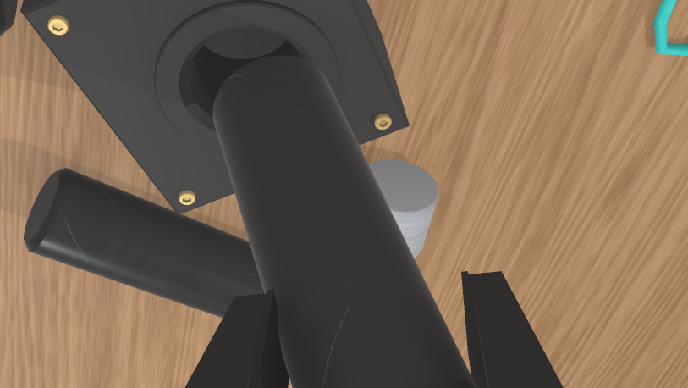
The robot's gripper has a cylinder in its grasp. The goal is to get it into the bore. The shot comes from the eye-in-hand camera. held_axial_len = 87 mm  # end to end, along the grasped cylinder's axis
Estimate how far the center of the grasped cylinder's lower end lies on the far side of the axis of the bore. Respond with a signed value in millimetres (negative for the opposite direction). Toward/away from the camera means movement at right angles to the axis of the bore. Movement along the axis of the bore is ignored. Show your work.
Tip at (271, 101), bore at (248, 84)
Gap along the axis ≈ 8.5 mm
Pushed straight in, it lands at (268, 79)
Its miss has a component of 3.7 px to the near side
Scale that way ≈ 3.6 px/mm
Offset = 3.7 / 3.6 = 1.0 mm
=> -1.0
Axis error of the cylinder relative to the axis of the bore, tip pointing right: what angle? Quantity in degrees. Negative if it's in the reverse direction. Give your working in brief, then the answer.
Tip at (271, 101)
50 mm back along its center line: (334, 264)
If it were straight, that would be at (290, 272)
The difference has a component of 44.2 px right
At about 5.68 px/mm, that's 44.2 / 5.68 = 7.8 mm
Its tail end leans asin(7.8 / 50) = 9° that way, so its tip points left
=> -9
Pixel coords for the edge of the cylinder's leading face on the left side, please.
(220, 111)
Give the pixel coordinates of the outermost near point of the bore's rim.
(243, 34)
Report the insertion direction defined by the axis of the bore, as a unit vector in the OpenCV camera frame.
[-0.15, -0.65, 0.75]
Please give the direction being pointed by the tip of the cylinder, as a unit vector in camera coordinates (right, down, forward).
[-0.31, -0.62, 0.72]
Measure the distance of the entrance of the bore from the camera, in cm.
19.6 cm
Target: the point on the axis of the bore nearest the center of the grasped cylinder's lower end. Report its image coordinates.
(250, 107)
